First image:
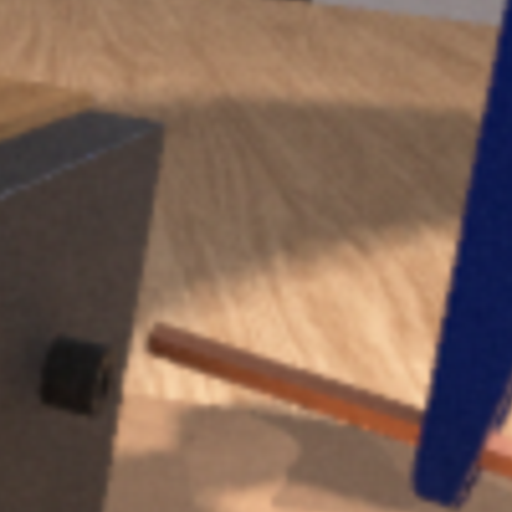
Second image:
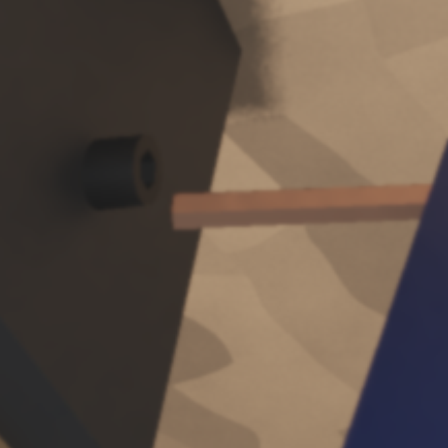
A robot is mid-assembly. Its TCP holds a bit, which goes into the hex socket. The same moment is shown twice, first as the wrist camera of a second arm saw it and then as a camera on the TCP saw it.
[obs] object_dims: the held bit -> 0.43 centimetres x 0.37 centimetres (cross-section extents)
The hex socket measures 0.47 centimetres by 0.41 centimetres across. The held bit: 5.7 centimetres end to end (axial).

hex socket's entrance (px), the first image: (105, 382)
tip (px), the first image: (153, 338)
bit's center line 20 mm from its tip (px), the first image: (328, 397)
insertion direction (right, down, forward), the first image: [-0.91, -0.22, 0.35]
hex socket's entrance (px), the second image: (148, 169)
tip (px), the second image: (173, 211)
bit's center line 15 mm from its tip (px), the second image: (308, 206)
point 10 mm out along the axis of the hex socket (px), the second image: (230, 161)
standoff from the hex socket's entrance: 0.4 cm
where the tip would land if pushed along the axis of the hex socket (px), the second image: (136, 214)
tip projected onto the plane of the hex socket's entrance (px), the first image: (113, 329)
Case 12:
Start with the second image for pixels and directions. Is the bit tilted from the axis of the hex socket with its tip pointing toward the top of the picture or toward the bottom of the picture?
up
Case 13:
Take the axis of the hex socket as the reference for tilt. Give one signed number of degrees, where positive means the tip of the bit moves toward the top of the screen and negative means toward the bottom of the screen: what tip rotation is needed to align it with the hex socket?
-3.2
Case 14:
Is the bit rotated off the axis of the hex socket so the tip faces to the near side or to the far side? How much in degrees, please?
10.0° to the near side
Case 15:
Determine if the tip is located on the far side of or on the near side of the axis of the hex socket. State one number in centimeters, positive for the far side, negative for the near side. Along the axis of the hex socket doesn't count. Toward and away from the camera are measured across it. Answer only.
-0.4
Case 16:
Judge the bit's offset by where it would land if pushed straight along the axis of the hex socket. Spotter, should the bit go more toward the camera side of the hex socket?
No
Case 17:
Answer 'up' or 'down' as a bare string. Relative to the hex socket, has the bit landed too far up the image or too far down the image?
down
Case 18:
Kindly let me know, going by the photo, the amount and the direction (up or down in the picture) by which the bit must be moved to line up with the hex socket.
Up, 5 mm
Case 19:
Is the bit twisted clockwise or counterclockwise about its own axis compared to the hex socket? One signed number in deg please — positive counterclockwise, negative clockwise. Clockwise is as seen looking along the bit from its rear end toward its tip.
-20.4
